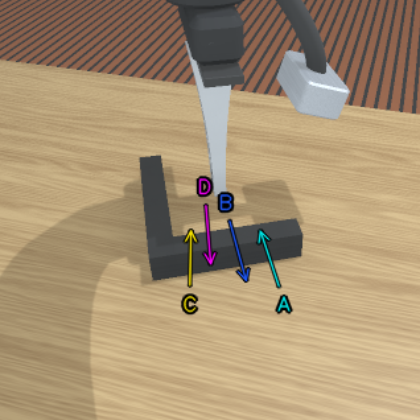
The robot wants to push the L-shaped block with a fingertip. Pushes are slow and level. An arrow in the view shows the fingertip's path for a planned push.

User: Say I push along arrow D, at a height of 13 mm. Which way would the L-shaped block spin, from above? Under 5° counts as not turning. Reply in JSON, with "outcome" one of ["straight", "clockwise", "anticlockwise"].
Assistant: {"outcome": "clockwise"}
